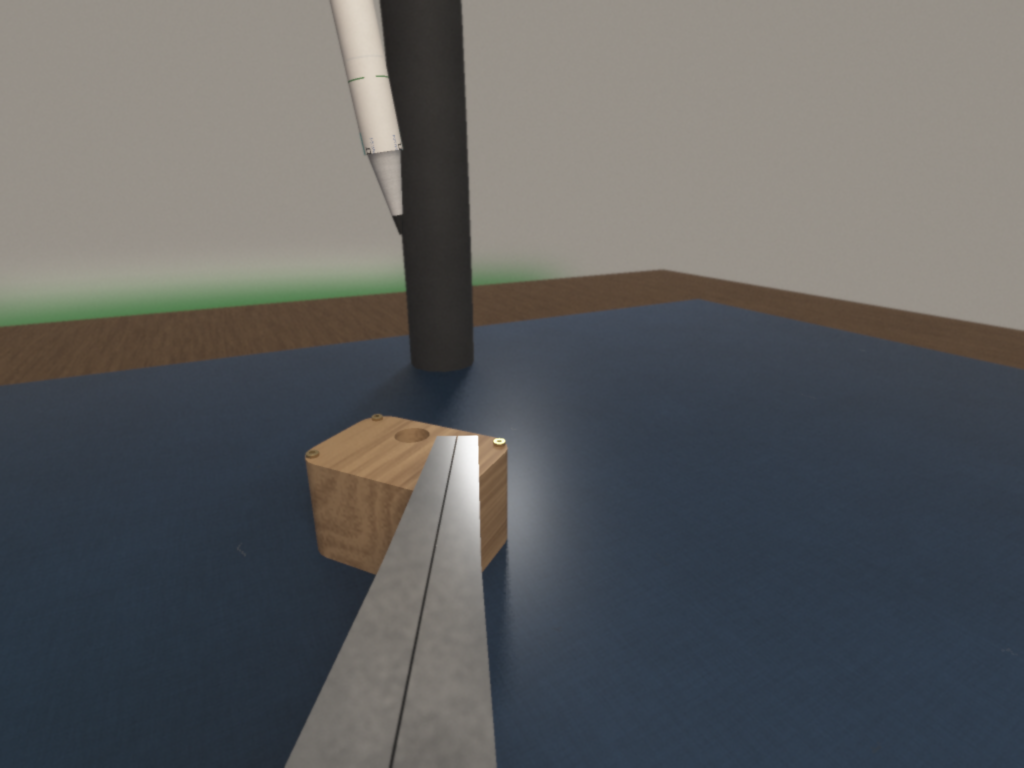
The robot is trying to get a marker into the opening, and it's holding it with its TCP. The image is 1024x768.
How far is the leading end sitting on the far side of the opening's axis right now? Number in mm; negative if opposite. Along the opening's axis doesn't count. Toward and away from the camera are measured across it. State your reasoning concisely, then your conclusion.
Leading end at [401, 234], opening at [412, 435]
Gap along the axis ≈ 86.6 mm
Pushed straight in, it lands at [414, 434]
Its miss has a component of 0.9 px away from the camera
Scale that way ≈ 0.93 px/mm
Offset = 0.9 / 0.93 = 1.0 mm
Answer: 1.0
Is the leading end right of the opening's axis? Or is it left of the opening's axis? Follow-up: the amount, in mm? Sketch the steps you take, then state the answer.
Leading end at [401, 234], opening at [412, 435]
Gap along the axis ≈ 86.6 mm
Pushed straight in, it lands at [414, 434]
Its miss has a component of 2.2 px right
Scale that way ≈ 2.27 px/mm
Offset = 2.2 / 2.27 = 1.0 mm
Answer: 1.0 mm right
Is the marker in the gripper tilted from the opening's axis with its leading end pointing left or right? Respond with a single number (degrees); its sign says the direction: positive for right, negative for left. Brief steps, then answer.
Leading end at [401, 234]
50 mm back along its center line: [371, 92]
If it were straight, that would be at [391, 92]
The difference has a component of 20.9 px left
At about 2.84 px/mm, that's 20.9 / 2.84 = 7.4 mm
Its tail end leans asin(7.4 / 50) = 9° that way, so its leading end points right
Answer: 9
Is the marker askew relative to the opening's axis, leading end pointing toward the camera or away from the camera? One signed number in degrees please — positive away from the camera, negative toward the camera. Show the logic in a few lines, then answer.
Leading end at [401, 234]
50 mm back along its center line: [371, 92]
If it were straight, that would be at [391, 92]
The difference has a component of 0.7 px toward the camera
At about 0.47 px/mm, that's 0.7 / 0.47 = 1.5 mm
Its tail end leans asin(1.5 / 50) = 2° that way, so its leading end points away from the camera
Answer: 2
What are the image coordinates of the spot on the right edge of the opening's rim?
[429, 433]
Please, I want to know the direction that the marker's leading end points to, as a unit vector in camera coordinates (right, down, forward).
[0.14, 0.91, 0.39]
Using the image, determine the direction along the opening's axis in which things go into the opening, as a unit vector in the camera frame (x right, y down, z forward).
[0.00, 0.94, 0.34]
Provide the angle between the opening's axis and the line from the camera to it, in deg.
65
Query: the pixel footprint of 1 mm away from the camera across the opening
0.9
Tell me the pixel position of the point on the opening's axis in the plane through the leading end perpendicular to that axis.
[398, 234]
